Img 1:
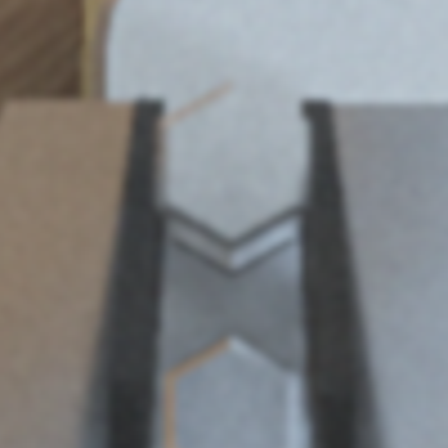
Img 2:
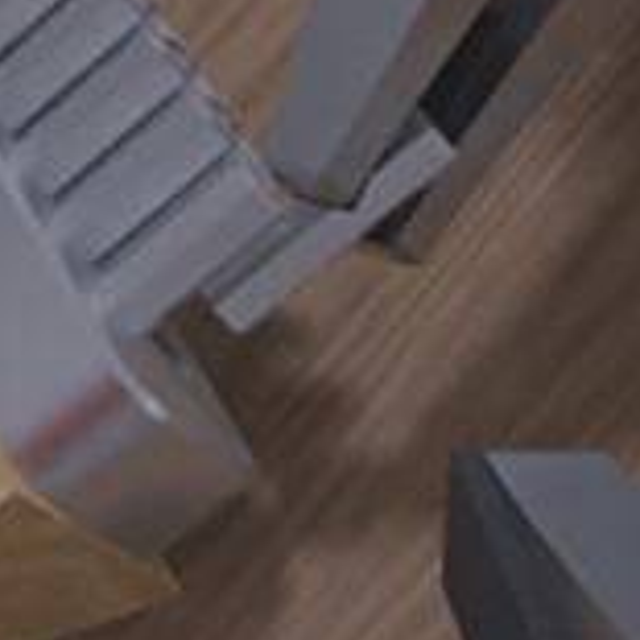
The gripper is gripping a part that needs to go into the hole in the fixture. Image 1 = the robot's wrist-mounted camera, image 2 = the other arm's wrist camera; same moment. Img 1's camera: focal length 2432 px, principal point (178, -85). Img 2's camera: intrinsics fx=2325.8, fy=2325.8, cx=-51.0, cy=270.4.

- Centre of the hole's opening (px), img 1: (232, 209)
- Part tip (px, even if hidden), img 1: (232, 201)
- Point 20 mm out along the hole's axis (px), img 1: (232, 189)
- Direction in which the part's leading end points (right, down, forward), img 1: [0.02, 0.17, 0.98]
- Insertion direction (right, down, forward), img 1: [0.02, 0.17, 0.99]
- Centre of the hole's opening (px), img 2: (169, 351)
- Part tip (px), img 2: (219, 310)
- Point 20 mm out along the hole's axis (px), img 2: (310, 234)
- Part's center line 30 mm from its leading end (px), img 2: (436, 131)
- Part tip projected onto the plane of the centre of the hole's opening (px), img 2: (169, 351)
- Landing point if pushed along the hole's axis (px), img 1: (232, 207)
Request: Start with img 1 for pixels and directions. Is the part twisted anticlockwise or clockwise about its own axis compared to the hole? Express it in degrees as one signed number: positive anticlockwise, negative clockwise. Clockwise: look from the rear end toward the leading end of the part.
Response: 0
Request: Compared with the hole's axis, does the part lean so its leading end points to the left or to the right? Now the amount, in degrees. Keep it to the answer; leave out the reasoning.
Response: 0 degrees
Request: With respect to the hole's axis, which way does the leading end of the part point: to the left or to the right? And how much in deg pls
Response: 0 degrees
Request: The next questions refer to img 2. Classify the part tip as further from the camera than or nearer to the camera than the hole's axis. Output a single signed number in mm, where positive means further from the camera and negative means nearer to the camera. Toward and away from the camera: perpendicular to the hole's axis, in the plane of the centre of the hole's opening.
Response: 0.0
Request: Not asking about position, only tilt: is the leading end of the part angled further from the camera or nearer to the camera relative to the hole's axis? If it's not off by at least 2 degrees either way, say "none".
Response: none
